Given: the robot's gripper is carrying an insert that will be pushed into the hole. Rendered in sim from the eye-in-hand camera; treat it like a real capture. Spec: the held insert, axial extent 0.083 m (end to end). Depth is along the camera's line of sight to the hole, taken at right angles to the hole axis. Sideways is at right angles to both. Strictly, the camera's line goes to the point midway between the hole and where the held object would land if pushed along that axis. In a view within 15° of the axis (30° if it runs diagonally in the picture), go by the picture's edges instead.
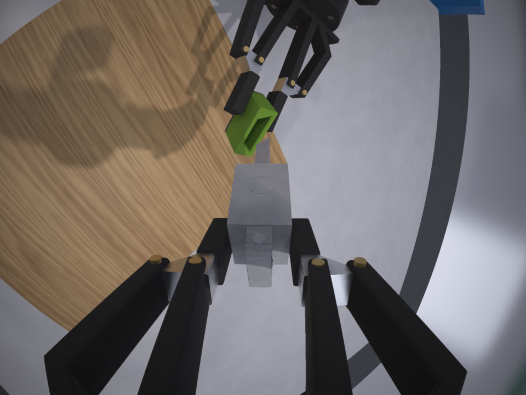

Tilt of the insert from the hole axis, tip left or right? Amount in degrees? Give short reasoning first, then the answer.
Tip at (263, 157)
50 mm back along its center line: (261, 216)
If it were straight, that would be at (295, 217)
The difference has a component of 28.5 px left
At about 1.88 px/mm, that's 28.5 / 1.88 = 15.2 mm
Its back end leans asin(15.2 / 50) = 18° that way, so its tip points right
=> Right, 18 degrees
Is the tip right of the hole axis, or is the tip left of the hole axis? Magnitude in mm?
Left, 3.6 mm
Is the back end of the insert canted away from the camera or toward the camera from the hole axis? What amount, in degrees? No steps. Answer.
Toward, 13 degrees
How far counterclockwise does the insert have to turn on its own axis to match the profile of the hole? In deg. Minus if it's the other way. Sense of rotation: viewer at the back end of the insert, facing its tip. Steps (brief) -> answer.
Across its tip, its midline runs from (257, 157) to (269, 157)
Matched to the hole, that would run from (257, 155) to (268, 160)
So it's rolled about 31° counterclockwise
=> -31
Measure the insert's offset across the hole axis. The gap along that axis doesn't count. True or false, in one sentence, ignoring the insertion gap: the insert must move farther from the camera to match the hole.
True, it must move farther from the camera.
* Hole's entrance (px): (255, 133)
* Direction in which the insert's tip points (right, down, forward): [0.02, -0.71, 0.70]
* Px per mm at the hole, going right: 1.3
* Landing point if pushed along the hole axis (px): (248, 131)
